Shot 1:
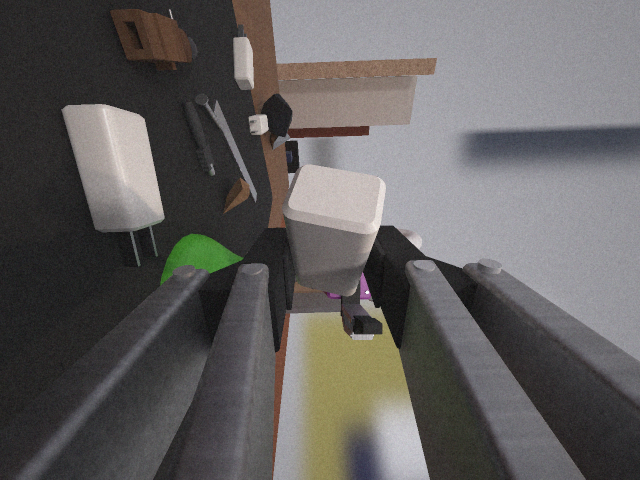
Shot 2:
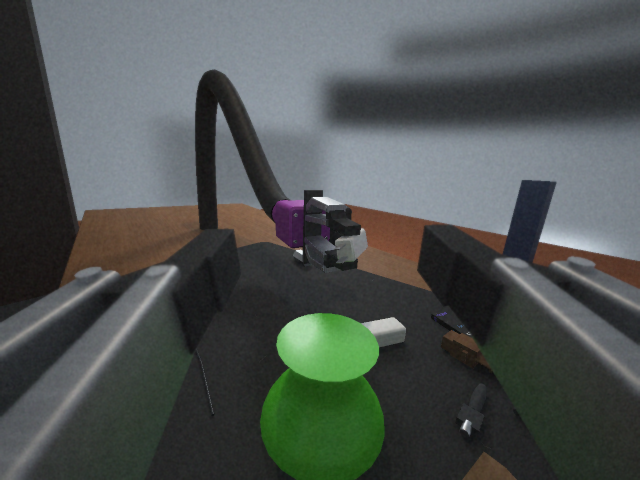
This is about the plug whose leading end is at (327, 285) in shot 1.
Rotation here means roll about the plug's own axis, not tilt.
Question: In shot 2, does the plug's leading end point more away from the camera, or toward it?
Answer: Toward

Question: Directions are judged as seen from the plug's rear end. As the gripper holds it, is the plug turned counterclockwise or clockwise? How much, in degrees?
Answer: 15° clockwise

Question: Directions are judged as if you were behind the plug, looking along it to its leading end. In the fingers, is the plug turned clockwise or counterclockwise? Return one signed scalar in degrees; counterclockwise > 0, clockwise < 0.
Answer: -15

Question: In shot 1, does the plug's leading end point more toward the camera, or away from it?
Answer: Away
